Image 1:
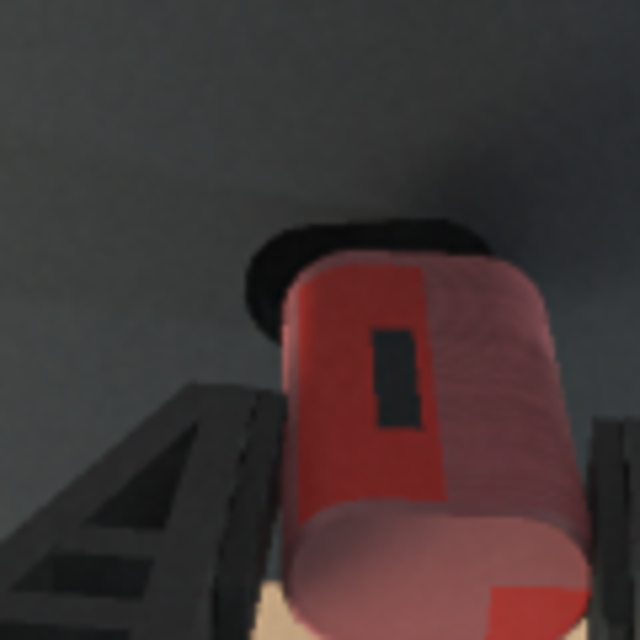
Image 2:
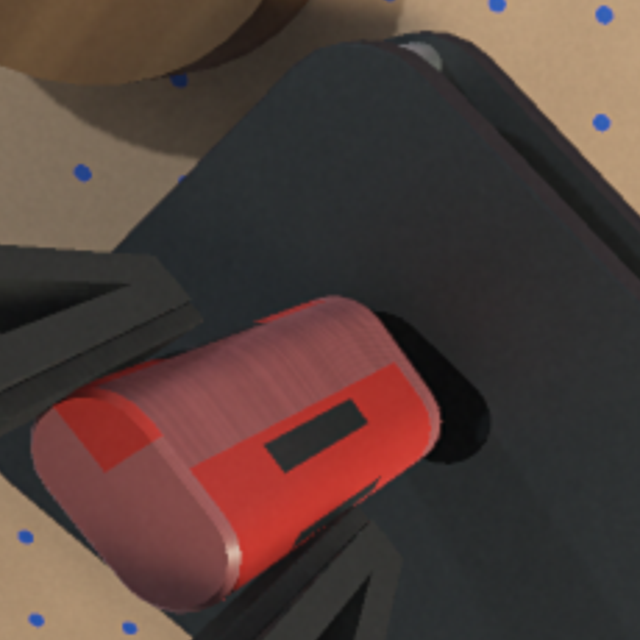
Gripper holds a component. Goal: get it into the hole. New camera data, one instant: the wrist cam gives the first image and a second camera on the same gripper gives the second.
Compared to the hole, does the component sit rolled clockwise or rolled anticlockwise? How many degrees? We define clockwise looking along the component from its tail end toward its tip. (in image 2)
Clockwise, 9 degrees

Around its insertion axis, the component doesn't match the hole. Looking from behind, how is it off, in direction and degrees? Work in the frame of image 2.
Clockwise by 9°

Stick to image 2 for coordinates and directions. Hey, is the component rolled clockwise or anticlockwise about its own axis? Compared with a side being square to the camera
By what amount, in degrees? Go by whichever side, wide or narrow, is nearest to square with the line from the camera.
Anticlockwise, 4 degrees

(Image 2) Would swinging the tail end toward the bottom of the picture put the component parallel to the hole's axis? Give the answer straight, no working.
Yes

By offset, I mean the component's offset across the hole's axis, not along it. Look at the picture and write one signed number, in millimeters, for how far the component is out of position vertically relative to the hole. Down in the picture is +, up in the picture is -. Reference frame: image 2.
-3.0 mm

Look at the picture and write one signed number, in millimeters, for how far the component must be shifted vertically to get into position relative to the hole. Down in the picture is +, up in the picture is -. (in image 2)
+3.0 mm

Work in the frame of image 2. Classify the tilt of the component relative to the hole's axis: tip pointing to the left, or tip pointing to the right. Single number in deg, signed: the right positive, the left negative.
3

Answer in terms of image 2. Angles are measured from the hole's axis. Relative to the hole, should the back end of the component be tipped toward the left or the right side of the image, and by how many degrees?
Toward the right side, 3 degrees
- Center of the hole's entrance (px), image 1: (372, 288)
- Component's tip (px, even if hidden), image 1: (415, 315)
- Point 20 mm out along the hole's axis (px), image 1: (356, 394)
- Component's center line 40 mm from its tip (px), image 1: (438, 562)
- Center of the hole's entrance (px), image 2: (410, 389)
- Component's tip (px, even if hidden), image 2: (368, 380)
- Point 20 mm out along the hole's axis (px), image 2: (341, 448)
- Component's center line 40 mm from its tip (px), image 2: (151, 494)
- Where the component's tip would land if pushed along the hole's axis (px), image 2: (387, 365)
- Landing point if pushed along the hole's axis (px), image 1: (418, 286)
